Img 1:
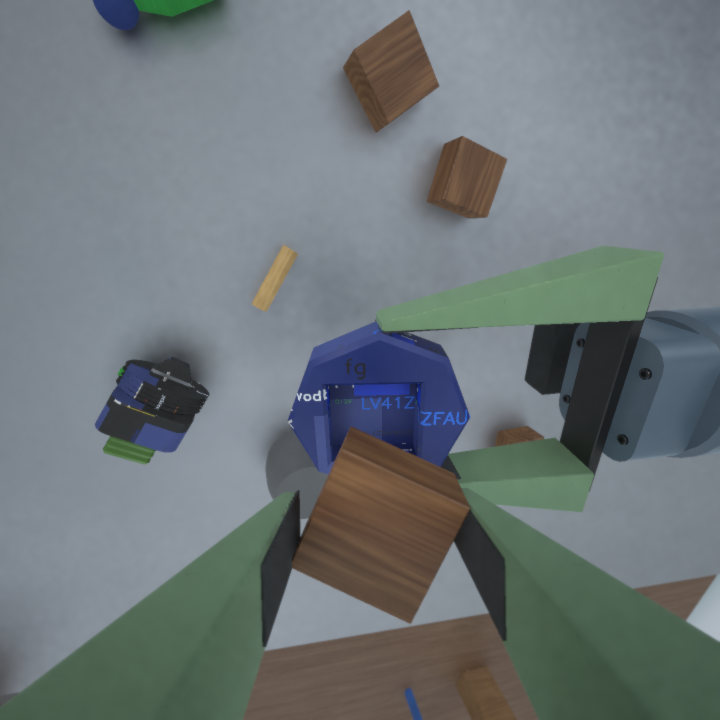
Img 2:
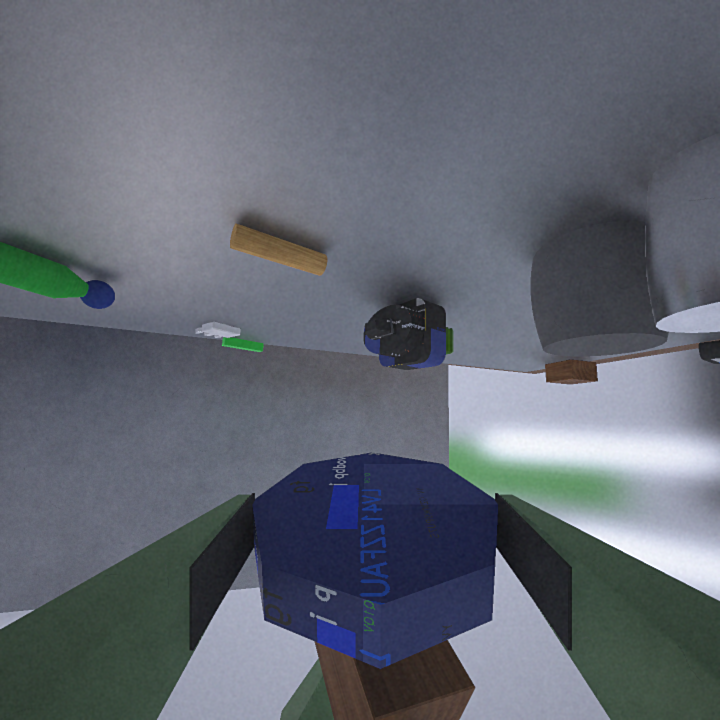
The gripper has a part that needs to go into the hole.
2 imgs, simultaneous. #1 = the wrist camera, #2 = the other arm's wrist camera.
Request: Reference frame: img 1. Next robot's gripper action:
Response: Tilt the part's rear end 3.0° right and 18.6° away from the camera, pivoting on its leading end. Roll it 24.8° counterclockwise, as seen from its rear end. Shift the part 6.3 mm towards the camera. Then guide it straight in.
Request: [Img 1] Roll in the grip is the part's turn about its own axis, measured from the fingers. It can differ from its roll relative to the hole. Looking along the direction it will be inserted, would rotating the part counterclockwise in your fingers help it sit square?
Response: Yes
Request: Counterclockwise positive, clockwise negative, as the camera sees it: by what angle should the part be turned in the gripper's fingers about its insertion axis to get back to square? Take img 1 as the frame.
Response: 25.4°
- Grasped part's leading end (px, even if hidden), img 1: [378, 498]
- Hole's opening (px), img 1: [374, 426]
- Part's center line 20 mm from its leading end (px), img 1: [377, 532]
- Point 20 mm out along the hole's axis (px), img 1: [376, 457]
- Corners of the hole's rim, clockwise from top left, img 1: [325, 387], [421, 385], [417, 462], [331, 464]
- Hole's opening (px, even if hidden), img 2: [381, 546]
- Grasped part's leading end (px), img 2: [399, 636]
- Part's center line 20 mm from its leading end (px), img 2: [380, 679]
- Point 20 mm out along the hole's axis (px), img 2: [381, 599]
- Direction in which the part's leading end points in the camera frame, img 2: [0.31, -0.93, -0.19]
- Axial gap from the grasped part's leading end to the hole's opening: 33.7 mm
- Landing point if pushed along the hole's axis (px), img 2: [400, 546]
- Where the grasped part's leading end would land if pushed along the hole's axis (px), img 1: [374, 438]
